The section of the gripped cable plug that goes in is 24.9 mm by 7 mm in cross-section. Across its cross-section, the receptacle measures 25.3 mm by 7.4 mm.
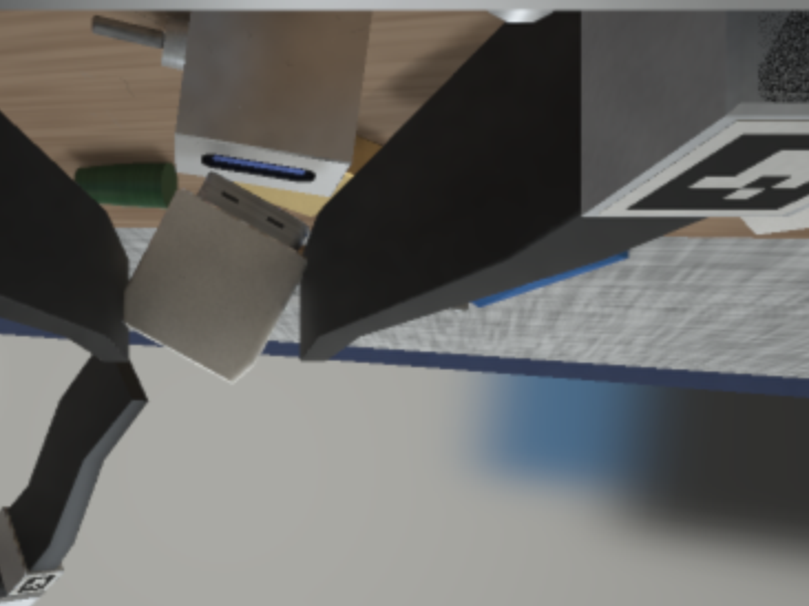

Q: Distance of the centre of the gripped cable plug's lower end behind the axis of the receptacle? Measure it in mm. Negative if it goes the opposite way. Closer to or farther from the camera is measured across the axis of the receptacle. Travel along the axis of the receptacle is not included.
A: -1.5

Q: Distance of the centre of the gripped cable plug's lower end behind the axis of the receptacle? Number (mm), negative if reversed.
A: -1.5

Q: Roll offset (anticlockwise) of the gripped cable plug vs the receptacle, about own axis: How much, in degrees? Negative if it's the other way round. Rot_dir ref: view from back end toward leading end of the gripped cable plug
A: 4

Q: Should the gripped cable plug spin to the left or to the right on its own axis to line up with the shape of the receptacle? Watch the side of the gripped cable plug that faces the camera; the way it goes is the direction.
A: right

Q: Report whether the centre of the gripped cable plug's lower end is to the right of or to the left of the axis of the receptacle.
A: right

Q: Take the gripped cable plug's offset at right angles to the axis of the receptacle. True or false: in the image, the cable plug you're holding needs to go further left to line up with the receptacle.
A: True

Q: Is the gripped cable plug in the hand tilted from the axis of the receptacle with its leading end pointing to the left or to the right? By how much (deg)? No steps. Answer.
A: right, 21°

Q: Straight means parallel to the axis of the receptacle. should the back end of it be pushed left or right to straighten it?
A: right

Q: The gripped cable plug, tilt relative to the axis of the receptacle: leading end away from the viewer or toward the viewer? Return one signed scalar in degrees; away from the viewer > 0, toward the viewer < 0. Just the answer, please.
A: -4

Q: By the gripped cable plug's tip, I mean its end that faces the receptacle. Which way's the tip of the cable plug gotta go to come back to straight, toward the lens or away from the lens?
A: Away
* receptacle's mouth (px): (258, 168)
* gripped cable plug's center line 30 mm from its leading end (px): (193, 325)
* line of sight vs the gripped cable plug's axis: 74°
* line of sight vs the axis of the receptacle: 67°
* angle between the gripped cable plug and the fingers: 94°
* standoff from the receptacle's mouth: 7.7 mm
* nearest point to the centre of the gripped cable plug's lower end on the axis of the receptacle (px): (253, 203)
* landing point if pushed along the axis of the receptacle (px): (264, 166)
